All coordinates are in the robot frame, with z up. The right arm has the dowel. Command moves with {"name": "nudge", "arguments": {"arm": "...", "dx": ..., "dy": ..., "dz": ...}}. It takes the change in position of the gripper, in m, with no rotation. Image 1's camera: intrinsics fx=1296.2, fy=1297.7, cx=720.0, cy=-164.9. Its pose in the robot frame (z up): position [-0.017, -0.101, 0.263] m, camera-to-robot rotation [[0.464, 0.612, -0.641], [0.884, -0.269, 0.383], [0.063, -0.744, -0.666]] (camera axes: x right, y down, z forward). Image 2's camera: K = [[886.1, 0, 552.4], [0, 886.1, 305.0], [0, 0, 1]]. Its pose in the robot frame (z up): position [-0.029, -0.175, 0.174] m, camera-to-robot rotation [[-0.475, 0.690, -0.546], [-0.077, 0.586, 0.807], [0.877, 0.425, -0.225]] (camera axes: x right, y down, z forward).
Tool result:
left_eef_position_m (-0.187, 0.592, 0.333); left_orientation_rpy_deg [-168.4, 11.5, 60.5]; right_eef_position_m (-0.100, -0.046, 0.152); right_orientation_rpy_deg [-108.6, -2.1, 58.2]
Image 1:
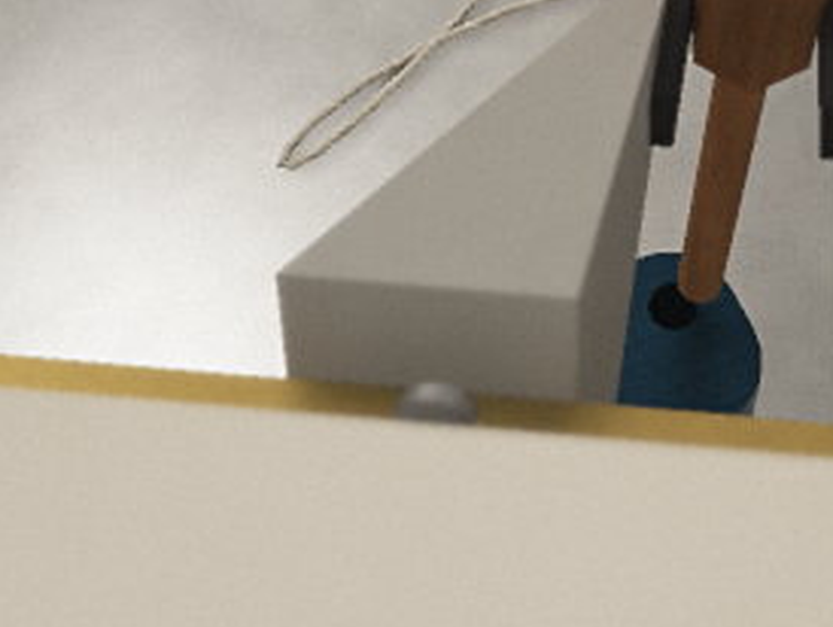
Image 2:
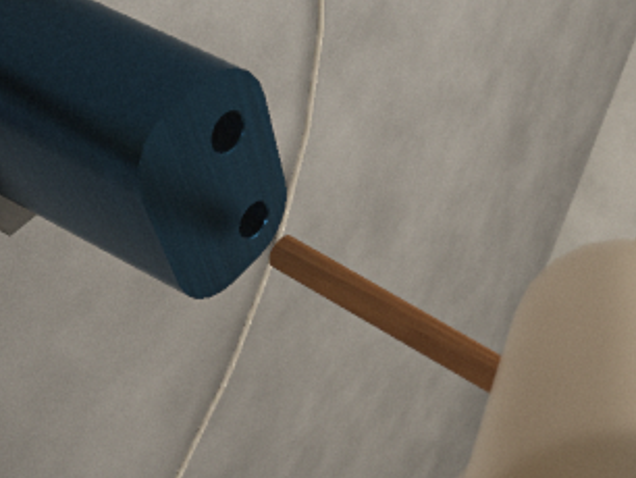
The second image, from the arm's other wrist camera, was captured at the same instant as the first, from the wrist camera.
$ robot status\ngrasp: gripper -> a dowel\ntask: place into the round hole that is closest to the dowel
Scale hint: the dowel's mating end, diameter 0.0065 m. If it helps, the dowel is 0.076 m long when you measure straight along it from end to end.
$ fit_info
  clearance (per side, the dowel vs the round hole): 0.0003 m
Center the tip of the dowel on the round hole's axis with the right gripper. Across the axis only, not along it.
{"name": "nudge", "arguments": {"arm": "right", "dx": -0.001, "dy": -0.003, "dz": 0.000}}

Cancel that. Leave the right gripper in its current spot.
{"name": "nudge", "arguments": {"arm": "right", "dx": 0.000, "dy": 0.000, "dz": 0.000}}
